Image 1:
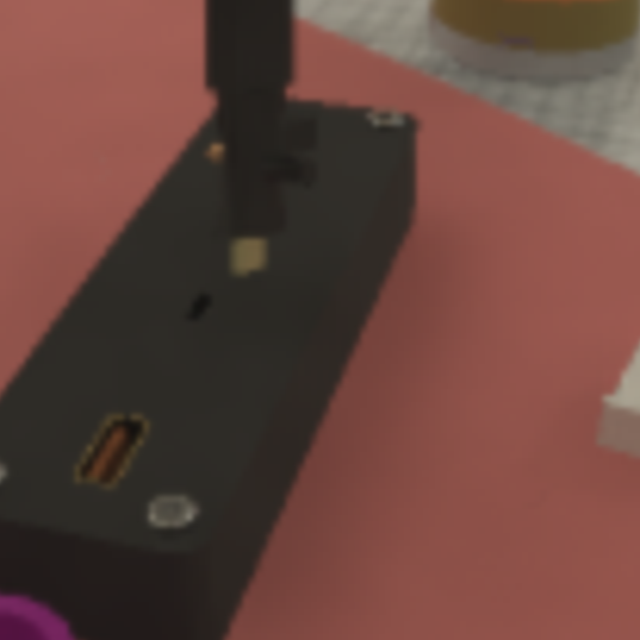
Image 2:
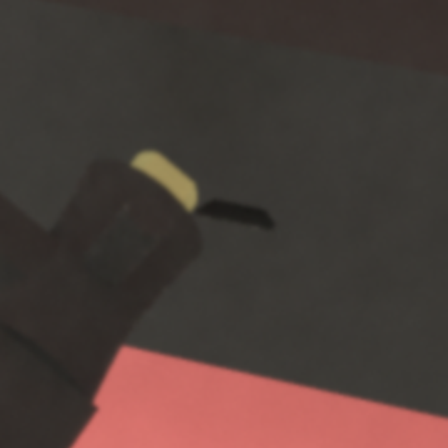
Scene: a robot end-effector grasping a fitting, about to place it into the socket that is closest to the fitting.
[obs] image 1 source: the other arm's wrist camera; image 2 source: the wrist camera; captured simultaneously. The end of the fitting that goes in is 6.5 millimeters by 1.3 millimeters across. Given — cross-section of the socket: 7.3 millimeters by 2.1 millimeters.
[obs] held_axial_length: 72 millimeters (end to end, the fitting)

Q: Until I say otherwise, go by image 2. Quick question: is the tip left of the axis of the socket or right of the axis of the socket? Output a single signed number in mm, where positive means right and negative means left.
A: -6.4
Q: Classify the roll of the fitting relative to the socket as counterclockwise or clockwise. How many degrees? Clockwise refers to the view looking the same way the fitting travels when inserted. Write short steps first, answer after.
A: Across its tip, its midline runs from [144, 148] to [200, 195]
Matched to the socket, that would run from [139, 159] to [205, 185]
So it's rolled about 24° clockwise
Answer: 24 degrees clockwise
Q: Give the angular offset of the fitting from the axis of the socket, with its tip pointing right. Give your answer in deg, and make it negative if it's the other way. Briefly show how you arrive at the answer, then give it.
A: Tip at [172, 172]
20 mm back along its center line: [61, 321]
If it were straight, that would be at [122, 330]
The difference has a component of 61.8 px left
At about 12.69 px/mm, that's 61.8 / 12.69 = 4.9 mm
Its back end leans asin(4.9 / 20) = 14° that way, so its tip points right
Answer: 14
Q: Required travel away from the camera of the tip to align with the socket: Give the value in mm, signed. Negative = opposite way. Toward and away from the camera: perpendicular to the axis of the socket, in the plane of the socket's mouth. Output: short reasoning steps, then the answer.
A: Image 2: tip at [172, 172], socket at [237, 213]
Image 1: tip at [251, 268], socket at [199, 307]
Let g be the gap along the axis, d the offset away from image 2's camera, and s the offset to the right in image 2
s ≈ -6.4 mm
In image 2 it looks -2.1 mm out along the axis: 0.63 g + 0.78 d + 0.03 s = -2.1
In image 1 it looks 7.8 mm across the axis (right is positive): -0.9 d - 0.44 s = 7.8
Solving: g = 3.8 mm, d = -5.5 mm
Answer: 5.5
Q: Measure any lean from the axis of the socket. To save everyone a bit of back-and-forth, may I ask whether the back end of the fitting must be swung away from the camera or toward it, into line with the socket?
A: Toward
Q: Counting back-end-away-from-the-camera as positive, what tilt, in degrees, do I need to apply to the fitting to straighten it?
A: -4 degrees
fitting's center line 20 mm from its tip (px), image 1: [251, 130]
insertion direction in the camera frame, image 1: [-0.03, 0.76, 0.65]
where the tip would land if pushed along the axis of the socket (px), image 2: [181, 145]
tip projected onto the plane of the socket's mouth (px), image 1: [252, 290]
